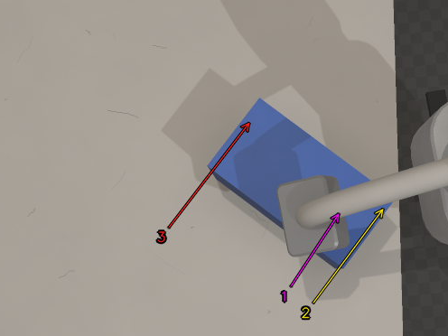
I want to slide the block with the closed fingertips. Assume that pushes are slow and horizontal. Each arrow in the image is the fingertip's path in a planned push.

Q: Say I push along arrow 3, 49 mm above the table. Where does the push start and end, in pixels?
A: From (168, 227) to (248, 123)

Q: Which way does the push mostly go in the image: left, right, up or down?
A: up

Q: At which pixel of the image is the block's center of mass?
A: (299, 188)

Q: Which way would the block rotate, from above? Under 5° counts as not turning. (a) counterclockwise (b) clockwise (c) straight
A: b
